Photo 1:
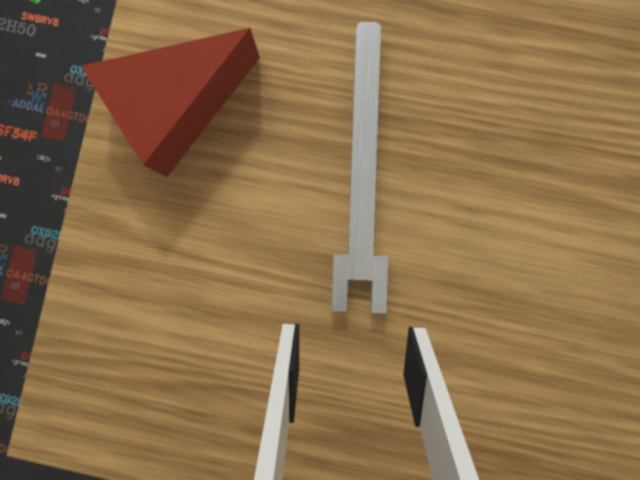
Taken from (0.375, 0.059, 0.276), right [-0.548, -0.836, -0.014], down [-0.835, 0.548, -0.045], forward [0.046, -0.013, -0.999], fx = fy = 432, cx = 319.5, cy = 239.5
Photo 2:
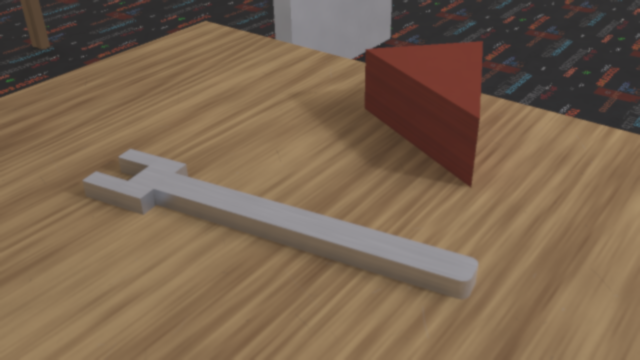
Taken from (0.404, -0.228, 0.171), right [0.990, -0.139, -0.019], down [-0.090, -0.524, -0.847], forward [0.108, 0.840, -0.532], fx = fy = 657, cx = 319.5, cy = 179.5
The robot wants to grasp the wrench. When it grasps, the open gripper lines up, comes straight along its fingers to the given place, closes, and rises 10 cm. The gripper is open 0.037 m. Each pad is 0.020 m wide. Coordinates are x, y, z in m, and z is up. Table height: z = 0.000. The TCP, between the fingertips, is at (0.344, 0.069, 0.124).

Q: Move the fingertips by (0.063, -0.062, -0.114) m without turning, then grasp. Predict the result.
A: It's held firmly, and lifts cleanly.
